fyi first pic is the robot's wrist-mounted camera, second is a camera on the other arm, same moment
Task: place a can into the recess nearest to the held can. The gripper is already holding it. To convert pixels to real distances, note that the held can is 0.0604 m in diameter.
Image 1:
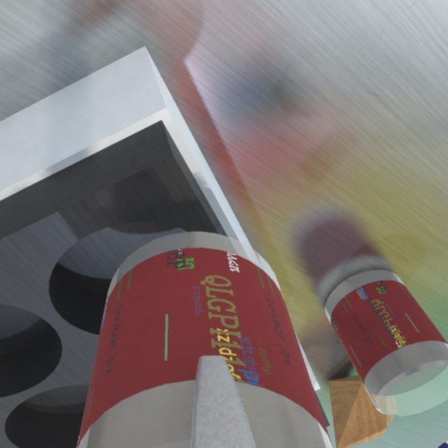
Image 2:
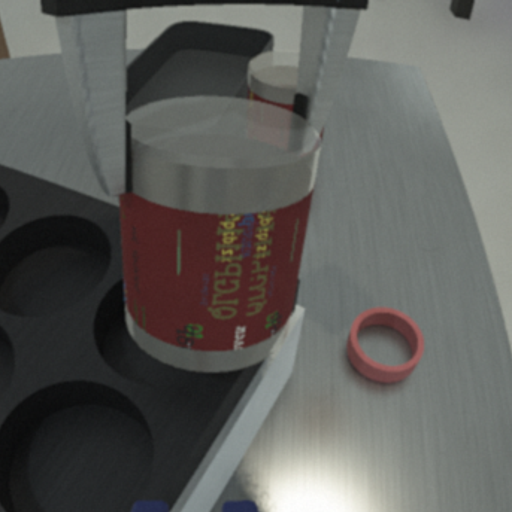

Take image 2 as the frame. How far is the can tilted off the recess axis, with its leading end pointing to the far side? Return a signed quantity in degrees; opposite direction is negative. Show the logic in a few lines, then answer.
If it were straight, the can would be seen about 35° from end-on
It's seen about 50° from end-on
Its tail end leans 50 - 35 = 15° to the far side, so its leading end points to the near side
Final answer: -15
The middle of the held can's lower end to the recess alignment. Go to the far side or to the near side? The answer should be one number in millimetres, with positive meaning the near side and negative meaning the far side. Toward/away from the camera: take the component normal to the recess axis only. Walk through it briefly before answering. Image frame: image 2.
Image 2: leading end at [207, 318], recess at [168, 319]
Image 1: leading end at [193, 302], recess at [134, 284]
Let g be the gap along the axis, d the offset away from image 2's camera, and s the offset to the right in image 2
s ≈ 15.3 mm
In image 2 it looks -1.7 mm out along the axis: 0.58 g + 0.81 d - 0.05 s = -1.7
In image 1 it looks 9.4 mm out along the axis: 0.76 g - 0.34 d - 0.56 s = 9.4
Solving: g = 17.5 mm, d = -13.7 mm
Final answer: -13.7
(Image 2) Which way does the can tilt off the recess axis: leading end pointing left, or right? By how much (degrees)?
Left, 6 degrees
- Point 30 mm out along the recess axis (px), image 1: [143, 354]
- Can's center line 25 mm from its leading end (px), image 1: [197, 357]
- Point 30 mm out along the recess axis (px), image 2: [161, 273]
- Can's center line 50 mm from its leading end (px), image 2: [214, 197]
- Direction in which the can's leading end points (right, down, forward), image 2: [-0.06, 0.72, 0.69]
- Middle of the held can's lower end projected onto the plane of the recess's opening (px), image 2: [209, 343]
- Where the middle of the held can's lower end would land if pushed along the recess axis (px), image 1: [184, 265]
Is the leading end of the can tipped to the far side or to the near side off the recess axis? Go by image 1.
Far side
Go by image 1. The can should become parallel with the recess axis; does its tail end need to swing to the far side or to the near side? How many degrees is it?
Far side, 13 degrees
